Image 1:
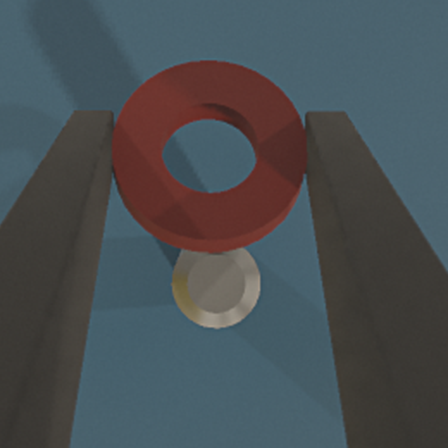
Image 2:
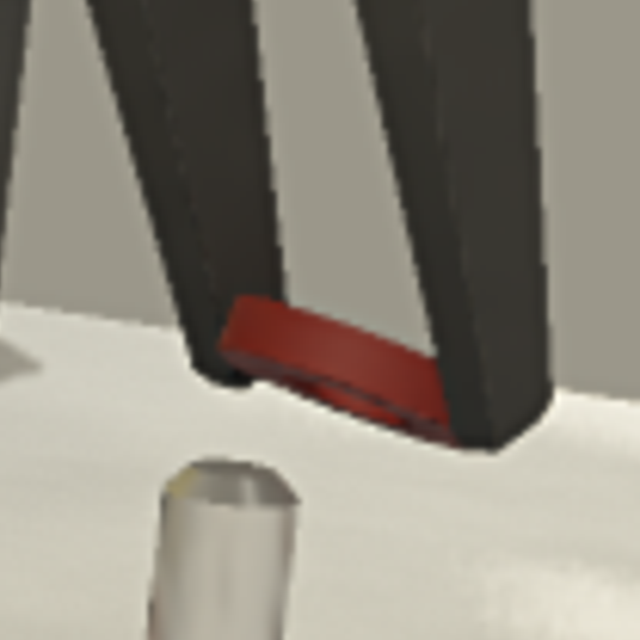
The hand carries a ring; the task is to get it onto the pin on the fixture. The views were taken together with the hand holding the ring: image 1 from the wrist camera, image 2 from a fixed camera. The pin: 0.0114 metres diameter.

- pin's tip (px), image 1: x=216, y=283
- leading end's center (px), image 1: x=208, y=162
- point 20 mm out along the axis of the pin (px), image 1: x=219, y=294
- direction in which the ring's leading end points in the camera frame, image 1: [-0.02, 0.44, 0.90]
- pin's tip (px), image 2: x=234, y=468
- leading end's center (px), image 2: x=348, y=402
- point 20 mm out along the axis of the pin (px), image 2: x=262, y=227
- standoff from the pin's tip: 4 mm
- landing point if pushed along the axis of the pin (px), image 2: x=342, y=453
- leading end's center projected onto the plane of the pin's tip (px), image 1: x=208, y=163

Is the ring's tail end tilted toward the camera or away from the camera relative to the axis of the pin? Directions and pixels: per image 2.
away

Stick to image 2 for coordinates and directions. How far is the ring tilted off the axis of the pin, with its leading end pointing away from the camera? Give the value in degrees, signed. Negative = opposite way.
-16

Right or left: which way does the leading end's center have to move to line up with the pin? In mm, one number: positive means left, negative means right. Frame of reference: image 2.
9

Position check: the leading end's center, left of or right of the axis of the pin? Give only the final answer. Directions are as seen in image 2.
right

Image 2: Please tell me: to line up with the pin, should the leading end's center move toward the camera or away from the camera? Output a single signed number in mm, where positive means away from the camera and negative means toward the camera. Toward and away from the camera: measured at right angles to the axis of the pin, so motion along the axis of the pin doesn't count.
-12

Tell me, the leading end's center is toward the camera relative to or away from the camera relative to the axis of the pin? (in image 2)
away

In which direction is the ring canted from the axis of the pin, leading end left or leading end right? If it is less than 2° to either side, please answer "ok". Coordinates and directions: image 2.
left

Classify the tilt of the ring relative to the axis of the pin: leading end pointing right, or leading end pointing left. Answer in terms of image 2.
left
